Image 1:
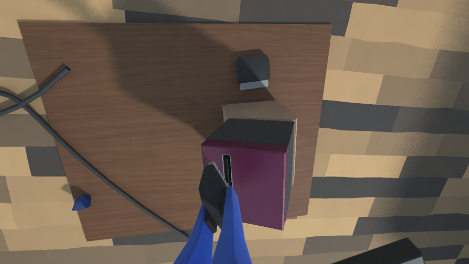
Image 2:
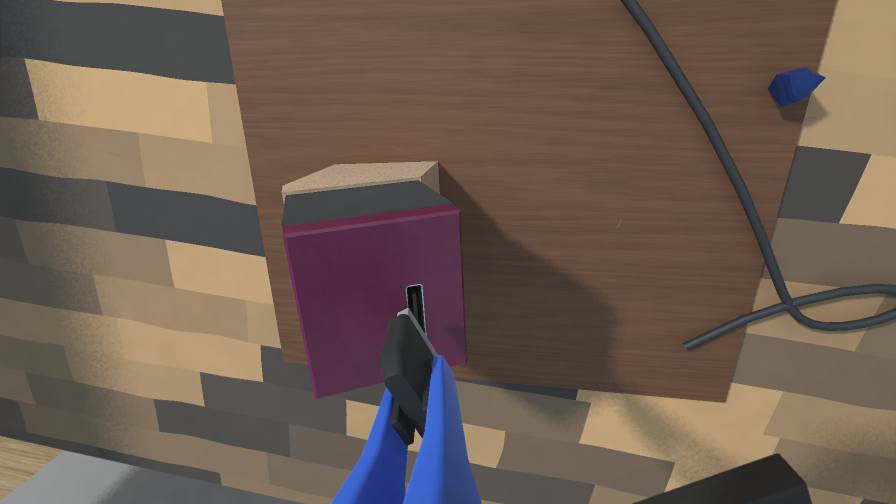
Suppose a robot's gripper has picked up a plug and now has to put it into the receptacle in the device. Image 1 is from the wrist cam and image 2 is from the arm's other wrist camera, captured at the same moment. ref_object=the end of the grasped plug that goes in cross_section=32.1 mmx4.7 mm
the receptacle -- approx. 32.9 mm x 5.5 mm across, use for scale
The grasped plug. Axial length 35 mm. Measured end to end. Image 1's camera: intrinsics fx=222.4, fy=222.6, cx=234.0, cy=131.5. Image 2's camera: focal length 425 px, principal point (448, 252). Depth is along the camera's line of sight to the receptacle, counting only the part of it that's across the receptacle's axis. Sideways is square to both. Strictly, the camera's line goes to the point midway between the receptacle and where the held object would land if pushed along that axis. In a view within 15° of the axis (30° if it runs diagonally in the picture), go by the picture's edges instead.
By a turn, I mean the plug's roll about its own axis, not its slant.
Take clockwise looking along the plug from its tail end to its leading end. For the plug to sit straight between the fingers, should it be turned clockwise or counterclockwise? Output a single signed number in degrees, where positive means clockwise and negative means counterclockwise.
0
